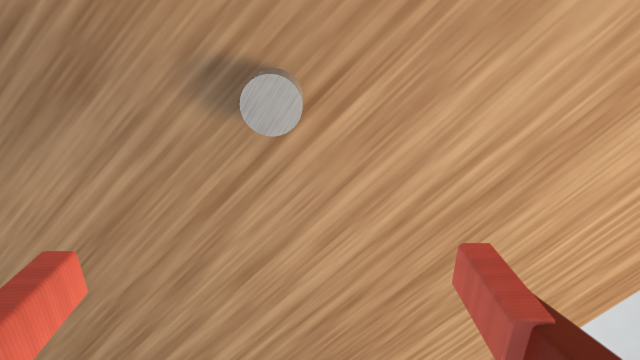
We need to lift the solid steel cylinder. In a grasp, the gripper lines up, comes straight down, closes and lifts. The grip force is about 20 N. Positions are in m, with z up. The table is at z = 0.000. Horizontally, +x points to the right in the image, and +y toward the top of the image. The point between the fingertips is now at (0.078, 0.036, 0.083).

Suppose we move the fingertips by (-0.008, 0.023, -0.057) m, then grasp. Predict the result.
The fingers miss it, and close on air.

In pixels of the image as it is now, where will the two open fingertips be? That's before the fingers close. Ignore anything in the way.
(127, 134) and (389, 131)
